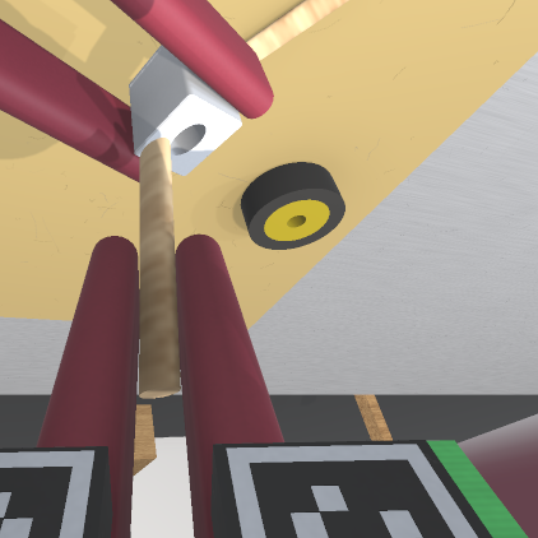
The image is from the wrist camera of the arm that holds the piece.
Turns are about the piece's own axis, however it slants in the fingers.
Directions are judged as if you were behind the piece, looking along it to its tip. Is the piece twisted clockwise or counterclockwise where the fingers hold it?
clockwise

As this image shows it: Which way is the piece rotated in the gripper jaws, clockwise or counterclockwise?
clockwise

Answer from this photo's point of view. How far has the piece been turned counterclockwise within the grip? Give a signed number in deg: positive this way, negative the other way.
-28
